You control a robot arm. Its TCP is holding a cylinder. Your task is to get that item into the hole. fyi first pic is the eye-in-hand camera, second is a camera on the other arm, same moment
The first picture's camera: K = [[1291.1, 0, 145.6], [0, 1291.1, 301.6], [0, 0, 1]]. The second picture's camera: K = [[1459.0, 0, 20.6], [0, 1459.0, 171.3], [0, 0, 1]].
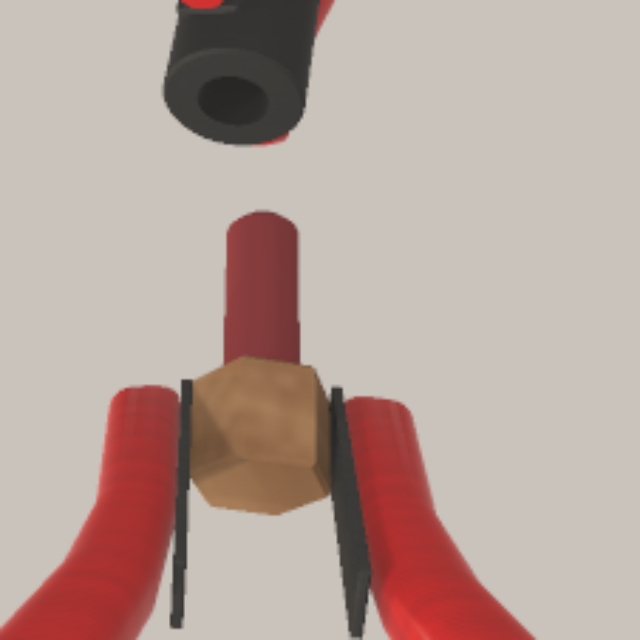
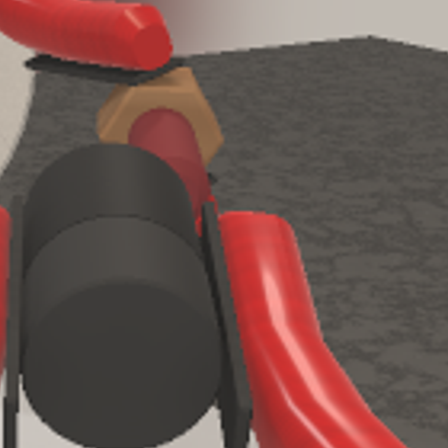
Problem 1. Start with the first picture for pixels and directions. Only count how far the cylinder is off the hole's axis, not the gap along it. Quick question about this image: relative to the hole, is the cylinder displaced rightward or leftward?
It's displaced rightward.
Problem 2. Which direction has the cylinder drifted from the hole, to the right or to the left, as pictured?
It has drifted to the right.
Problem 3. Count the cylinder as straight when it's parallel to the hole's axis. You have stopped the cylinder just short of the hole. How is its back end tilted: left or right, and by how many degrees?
Right, 6°
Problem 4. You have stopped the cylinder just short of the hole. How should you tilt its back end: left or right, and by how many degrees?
Left, 6°
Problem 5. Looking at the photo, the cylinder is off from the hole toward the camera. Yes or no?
No
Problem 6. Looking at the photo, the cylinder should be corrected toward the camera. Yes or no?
Yes
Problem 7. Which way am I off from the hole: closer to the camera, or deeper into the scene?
Deeper into the scene.
